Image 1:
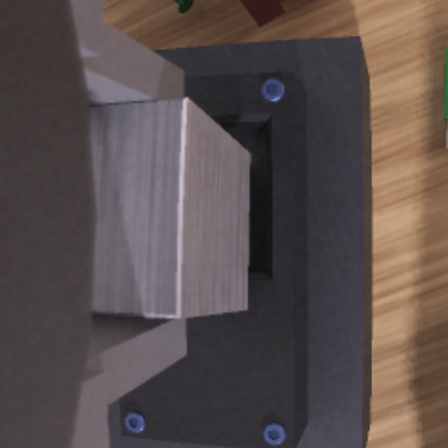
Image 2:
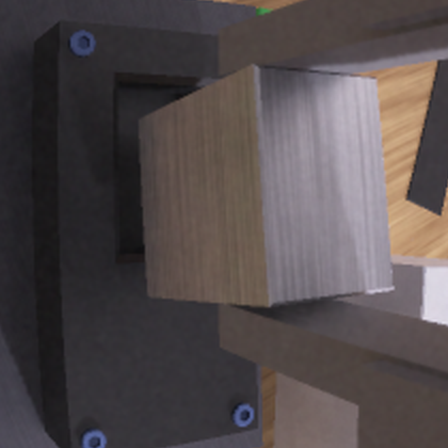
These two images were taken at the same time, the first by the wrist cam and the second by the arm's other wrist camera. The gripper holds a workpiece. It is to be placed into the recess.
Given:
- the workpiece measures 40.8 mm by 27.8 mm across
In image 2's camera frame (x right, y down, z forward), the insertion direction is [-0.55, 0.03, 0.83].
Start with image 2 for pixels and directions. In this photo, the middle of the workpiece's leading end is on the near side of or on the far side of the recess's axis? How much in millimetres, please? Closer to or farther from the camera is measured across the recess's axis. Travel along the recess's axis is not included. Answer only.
0.8 mm to the near side
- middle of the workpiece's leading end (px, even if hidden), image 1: (198, 231)
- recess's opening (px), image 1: (213, 197)
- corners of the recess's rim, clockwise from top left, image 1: (165, 124), (265, 120), (265, 273), (164, 272)
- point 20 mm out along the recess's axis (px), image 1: (190, 193)
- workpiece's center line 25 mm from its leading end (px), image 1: (164, 221)
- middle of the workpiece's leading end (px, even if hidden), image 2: (195, 206)
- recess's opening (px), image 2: (176, 167)
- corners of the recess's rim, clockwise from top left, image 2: (121, 80), (226, 86), (229, 248), (122, 255)
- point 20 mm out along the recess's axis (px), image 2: (213, 164)
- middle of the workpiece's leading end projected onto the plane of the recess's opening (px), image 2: (174, 205)
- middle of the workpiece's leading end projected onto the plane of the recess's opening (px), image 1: (211, 231)
